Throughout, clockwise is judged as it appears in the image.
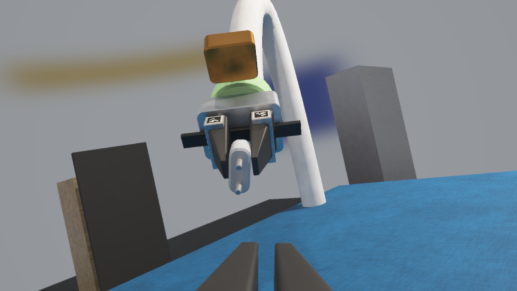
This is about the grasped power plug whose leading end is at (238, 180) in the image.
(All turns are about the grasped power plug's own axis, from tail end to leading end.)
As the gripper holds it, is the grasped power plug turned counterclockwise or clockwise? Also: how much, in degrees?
Clockwise, 9°
